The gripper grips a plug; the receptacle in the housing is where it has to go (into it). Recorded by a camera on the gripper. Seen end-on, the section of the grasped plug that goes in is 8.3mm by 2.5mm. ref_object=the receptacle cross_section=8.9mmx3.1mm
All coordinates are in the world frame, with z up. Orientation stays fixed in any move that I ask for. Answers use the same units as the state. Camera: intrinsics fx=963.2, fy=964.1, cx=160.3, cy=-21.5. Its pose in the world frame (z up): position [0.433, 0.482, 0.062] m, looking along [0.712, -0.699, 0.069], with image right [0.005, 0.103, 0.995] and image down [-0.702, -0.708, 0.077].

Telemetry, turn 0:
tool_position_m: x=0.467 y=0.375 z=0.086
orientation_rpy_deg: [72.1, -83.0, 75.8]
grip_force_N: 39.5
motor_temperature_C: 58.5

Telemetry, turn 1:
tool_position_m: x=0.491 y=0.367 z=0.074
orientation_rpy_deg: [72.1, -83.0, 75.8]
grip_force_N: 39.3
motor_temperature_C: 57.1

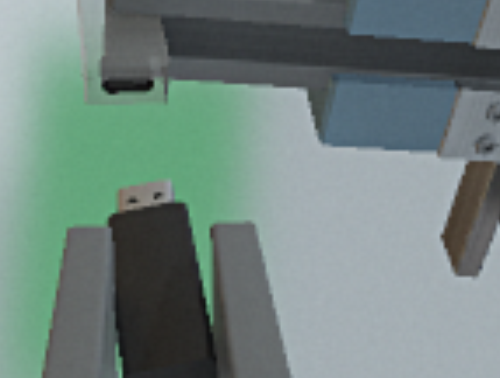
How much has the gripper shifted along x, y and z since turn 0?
x=0.024 y=-0.008 z=-0.012

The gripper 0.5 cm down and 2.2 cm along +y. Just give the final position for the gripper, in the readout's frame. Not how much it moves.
x=0.491 y=0.389 z=0.069

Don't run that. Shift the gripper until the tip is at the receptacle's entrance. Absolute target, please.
x=0.517 y=0.358 z=0.072
